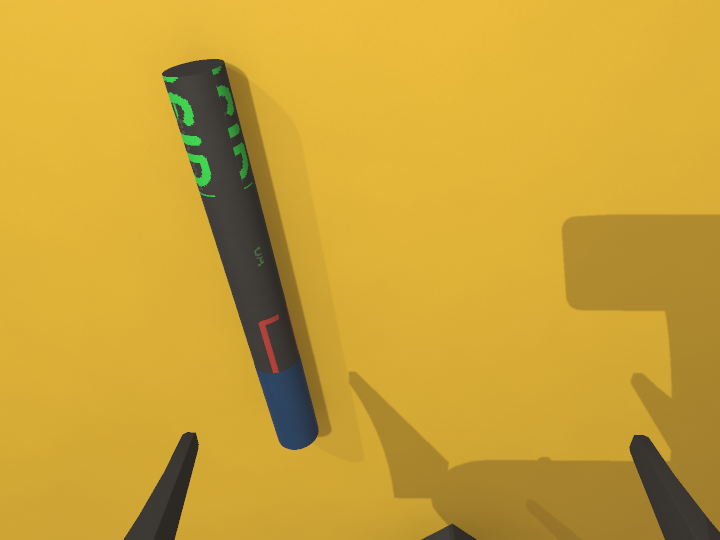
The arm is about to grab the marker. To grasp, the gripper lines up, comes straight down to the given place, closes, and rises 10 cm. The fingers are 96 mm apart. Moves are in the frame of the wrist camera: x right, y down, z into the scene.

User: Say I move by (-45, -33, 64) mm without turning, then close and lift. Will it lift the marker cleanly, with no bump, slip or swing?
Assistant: Yes.

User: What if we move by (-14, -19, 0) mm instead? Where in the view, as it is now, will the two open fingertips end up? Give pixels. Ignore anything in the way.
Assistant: (136, 351) and (569, 353)

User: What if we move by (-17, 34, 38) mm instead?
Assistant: (177, 516) and (509, 519)

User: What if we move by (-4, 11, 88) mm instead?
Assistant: (252, 398) and (507, 399)

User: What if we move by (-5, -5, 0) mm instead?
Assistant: (174, 417) and (608, 420)

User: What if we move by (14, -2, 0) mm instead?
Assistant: (258, 427) and (693, 430)
